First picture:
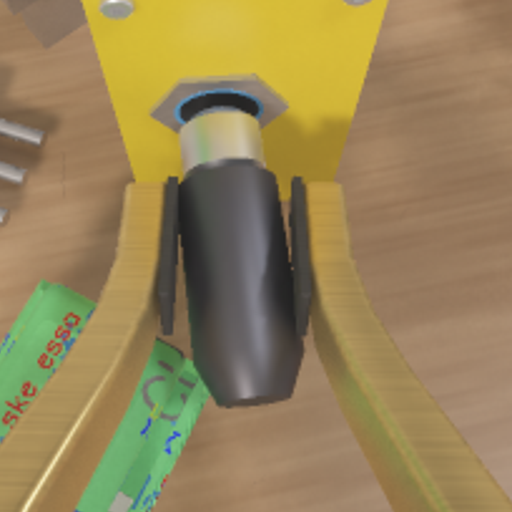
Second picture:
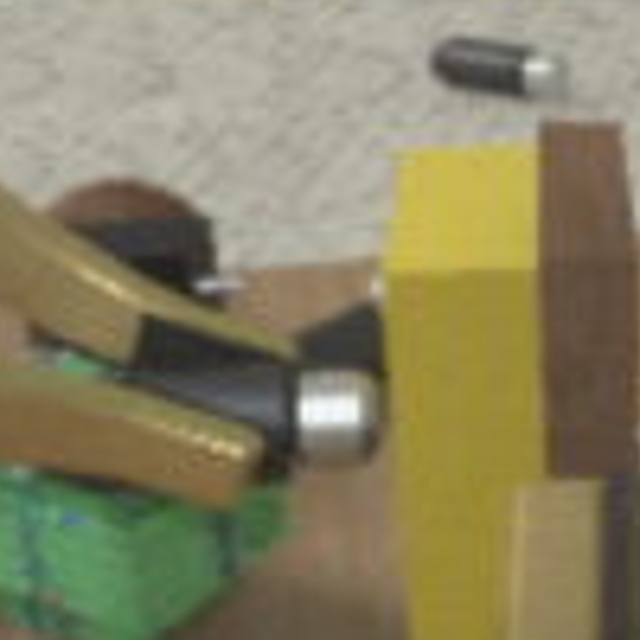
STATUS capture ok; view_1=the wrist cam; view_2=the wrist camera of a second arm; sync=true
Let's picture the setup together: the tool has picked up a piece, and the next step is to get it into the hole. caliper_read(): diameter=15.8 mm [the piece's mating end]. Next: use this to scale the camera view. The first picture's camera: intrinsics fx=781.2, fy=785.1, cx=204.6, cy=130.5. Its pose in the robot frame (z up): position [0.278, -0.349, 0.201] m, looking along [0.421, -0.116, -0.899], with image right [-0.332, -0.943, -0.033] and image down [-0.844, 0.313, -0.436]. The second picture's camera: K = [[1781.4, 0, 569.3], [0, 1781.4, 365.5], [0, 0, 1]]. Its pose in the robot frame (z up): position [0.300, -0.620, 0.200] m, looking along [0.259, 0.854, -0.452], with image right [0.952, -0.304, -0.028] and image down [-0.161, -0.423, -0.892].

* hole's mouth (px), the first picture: [219, 111]
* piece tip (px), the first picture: [217, 120]
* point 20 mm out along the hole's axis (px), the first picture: [224, 204]
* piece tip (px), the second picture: [377, 418]
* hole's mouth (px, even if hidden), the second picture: [407, 446]
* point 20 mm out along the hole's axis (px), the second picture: [283, 450]
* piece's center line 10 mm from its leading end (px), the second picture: [314, 422]
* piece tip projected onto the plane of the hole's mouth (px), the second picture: [405, 417]
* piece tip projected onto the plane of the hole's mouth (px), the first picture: [216, 99]

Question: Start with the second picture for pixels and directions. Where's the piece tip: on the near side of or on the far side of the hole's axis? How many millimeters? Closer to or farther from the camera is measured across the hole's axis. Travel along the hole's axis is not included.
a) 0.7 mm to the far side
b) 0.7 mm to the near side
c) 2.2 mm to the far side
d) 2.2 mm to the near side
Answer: d

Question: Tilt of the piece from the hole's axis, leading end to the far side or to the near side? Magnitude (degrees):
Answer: far side, 3°

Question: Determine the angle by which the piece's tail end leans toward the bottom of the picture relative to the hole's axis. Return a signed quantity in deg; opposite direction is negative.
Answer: +2
